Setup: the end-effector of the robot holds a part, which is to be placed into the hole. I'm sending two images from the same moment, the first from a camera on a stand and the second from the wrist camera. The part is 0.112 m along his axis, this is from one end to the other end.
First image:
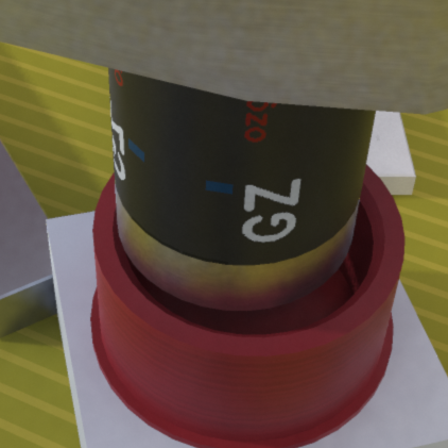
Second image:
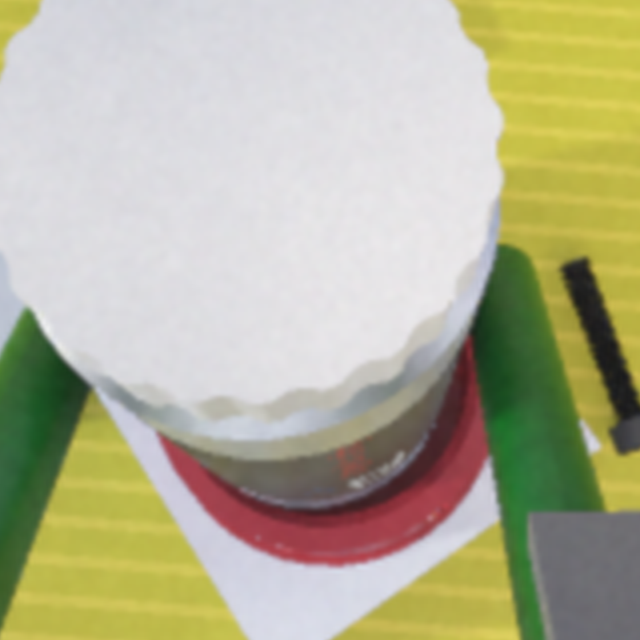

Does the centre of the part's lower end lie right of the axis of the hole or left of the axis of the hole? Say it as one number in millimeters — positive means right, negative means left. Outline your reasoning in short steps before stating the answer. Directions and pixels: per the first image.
Lower end at [234, 221], hole at [248, 223]
Gap along the axis ≈ 0.1 mm
Pushed straight in, it lands at [234, 221]
Its miss has a component of 14.0 px left
Scale that way ≈ 4.99 px/mm
Offset = 14.0 / 4.99 = 2.8 mm
Answer: -2.8
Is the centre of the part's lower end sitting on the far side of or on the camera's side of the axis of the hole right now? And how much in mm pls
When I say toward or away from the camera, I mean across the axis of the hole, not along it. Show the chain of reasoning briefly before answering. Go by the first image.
Lower end at [234, 221], hole at [248, 223]
Gap along the axis ≈ 0.1 mm
Pushed straight in, it lands at [234, 221]
Its miss has a component of 1.2 px away from the camera
Scale that way ≈ 3.75 px/mm
Offset = 1.2 / 3.75 = 0.3 mm
Answer: far side, 0.3 mm
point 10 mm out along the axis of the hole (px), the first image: [251, 189]
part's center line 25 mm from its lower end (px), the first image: [240, 130]
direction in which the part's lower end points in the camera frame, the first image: [-0.02, 0.74, 0.68]
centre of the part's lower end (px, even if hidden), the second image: [309, 369]
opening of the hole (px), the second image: [326, 367]
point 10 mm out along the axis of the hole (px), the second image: [323, 357]
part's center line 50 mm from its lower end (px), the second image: [290, 305]
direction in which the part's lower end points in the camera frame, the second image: [-0.02, 0.28, 0.96]
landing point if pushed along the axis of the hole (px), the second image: [310, 370]
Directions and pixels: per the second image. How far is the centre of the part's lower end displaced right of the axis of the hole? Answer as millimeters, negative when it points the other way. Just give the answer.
-2.8
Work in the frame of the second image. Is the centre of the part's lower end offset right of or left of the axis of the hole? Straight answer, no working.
left
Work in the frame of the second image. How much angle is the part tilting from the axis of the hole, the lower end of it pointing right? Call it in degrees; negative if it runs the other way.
0
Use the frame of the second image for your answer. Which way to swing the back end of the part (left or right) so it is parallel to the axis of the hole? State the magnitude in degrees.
0°
